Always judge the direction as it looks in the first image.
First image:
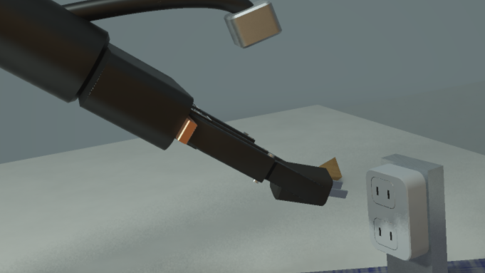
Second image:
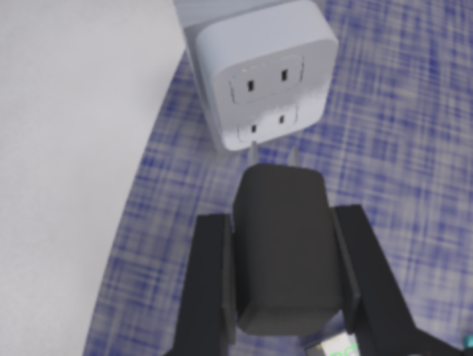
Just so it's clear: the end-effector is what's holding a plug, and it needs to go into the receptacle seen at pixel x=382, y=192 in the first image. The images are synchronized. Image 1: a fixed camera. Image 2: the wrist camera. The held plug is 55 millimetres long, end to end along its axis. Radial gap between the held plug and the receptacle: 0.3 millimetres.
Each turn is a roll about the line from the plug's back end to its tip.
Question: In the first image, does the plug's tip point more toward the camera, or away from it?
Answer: Away
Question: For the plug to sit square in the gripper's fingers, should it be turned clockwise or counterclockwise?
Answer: Counterclockwise
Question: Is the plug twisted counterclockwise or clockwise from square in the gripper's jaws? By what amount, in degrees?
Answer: Clockwise, 16.1°
